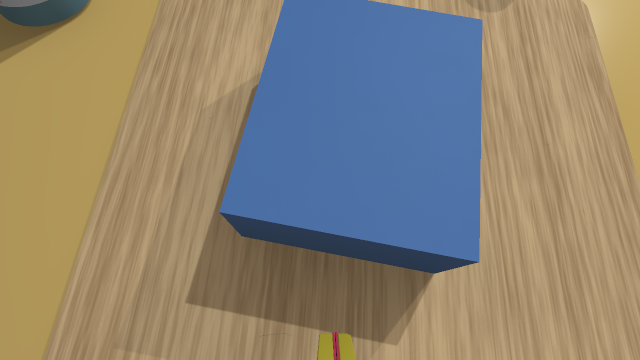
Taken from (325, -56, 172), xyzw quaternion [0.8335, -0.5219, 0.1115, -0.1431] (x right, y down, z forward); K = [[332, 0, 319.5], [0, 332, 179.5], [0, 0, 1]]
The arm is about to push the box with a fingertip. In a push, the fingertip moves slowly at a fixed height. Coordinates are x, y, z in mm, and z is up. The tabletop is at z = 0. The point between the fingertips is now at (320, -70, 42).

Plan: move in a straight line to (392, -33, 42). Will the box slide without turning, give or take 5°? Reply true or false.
false

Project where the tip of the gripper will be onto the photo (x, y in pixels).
(327, 135)

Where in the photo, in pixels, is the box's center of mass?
(360, 129)

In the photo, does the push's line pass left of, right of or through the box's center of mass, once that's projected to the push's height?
Left of it

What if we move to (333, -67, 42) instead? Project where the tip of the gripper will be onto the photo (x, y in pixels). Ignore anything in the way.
(341, 300)
